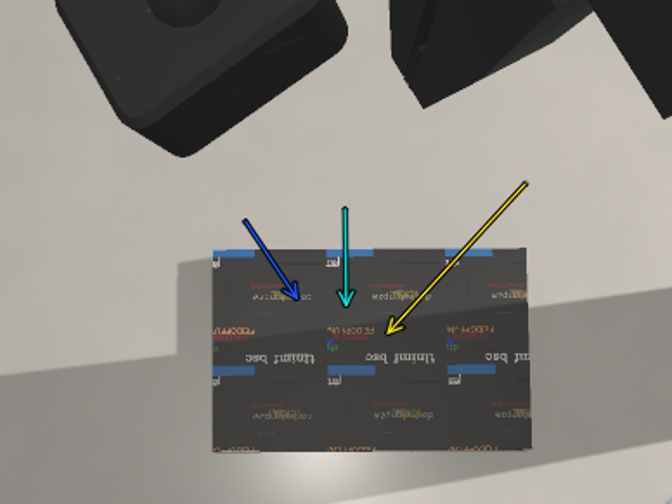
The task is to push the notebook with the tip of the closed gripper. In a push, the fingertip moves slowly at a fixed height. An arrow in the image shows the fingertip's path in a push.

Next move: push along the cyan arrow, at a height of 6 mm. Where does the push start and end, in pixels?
From (345, 208) to (346, 305)

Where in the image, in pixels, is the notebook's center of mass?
(369, 350)

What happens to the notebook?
It slides, and turns counterclockwise by about 10° (seen from above).
